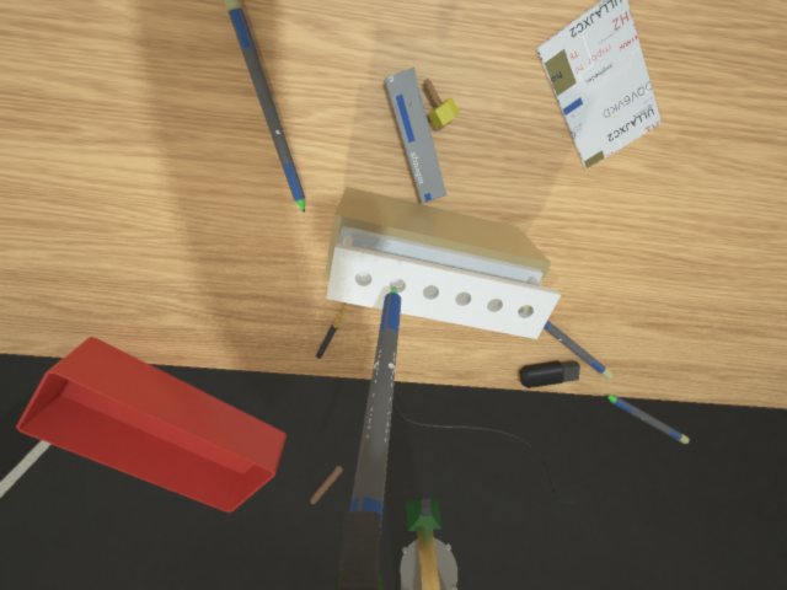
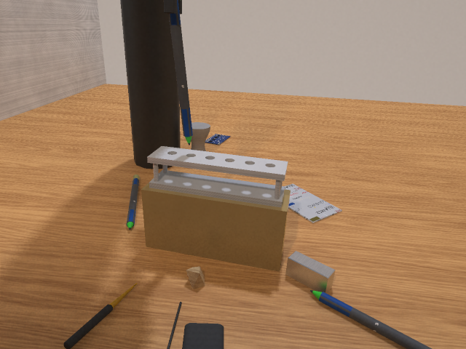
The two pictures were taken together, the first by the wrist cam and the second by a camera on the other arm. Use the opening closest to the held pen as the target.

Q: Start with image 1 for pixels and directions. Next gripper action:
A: Tilt the held pen's back end 5° right and 5° toward the camera, pivoting on its leading end. Shift the held pen 2 mm right and 4 mm away from the camera. Then push it straight in.
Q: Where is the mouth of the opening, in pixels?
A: [397, 285]
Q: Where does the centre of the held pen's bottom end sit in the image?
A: [394, 287]
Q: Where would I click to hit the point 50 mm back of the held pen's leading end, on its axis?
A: [386, 353]
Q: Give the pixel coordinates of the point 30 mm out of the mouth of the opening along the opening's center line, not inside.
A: [398, 315]
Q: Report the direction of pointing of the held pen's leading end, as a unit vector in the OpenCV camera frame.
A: [0.07, -0.56, 0.82]
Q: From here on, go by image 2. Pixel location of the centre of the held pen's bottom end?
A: [189, 145]
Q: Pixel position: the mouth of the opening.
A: [191, 155]
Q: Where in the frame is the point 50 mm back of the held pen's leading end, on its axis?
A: [183, 95]
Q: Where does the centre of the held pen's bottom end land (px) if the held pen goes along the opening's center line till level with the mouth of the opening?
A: [189, 153]
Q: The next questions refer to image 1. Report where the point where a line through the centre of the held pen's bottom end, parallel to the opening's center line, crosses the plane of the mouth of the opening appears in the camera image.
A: [394, 279]
